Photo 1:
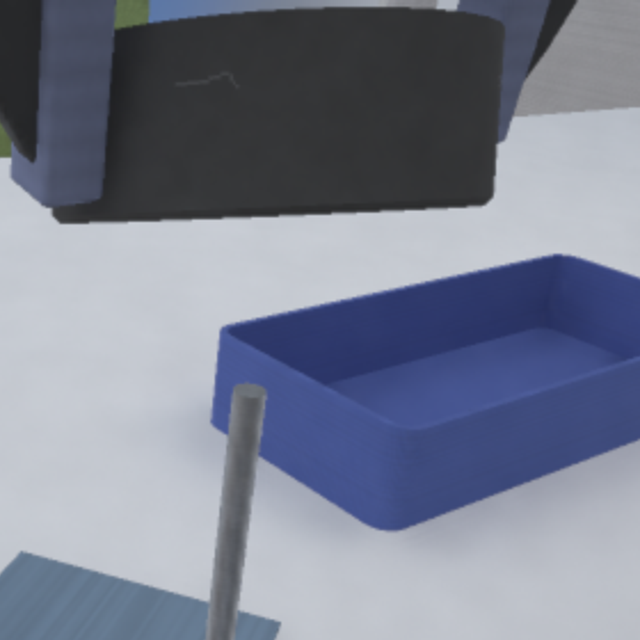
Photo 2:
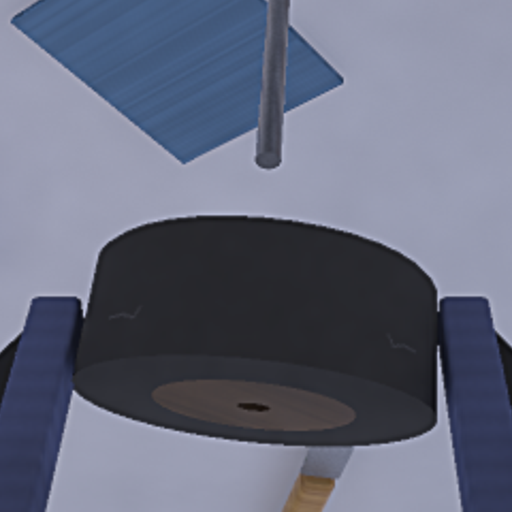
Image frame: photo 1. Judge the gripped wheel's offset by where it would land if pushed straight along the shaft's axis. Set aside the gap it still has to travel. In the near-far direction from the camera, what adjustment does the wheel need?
Move it farther from the camera.
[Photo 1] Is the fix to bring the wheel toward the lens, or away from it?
Away from the lens, 0.9 mm.
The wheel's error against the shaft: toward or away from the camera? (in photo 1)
Toward
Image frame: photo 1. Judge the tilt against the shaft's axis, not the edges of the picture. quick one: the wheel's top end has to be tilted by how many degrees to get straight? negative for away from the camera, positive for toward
+14°
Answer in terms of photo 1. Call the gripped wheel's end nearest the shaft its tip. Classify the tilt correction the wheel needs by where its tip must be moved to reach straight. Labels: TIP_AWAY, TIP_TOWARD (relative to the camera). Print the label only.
TIP_AWAY
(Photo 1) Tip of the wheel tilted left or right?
Right
